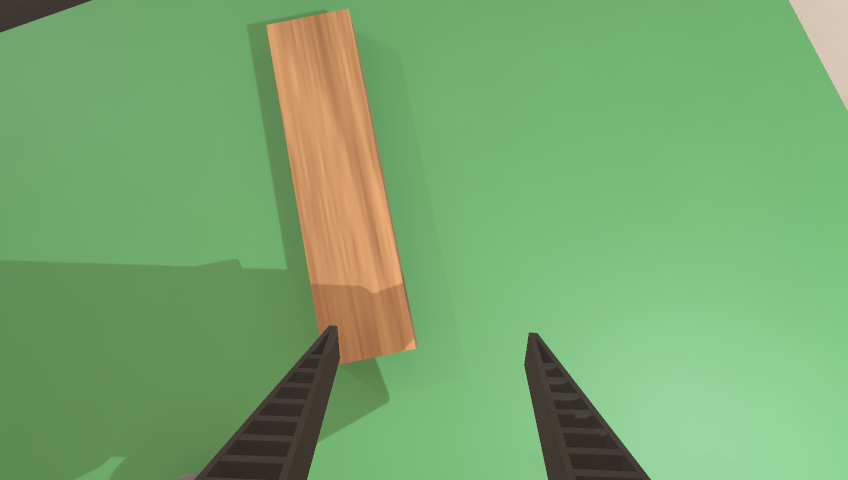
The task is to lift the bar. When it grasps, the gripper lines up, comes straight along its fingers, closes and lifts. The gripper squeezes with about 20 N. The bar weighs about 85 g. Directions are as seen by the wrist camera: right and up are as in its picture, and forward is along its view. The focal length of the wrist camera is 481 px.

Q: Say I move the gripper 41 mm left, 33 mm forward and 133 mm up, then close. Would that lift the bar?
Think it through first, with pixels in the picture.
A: Open fingertips: [253, 2] and [408, 5]
Their height above the table: 56 mm
Way in: clear.
Between the pads: nothing. They close 38 mm short of it.
Answer: No.
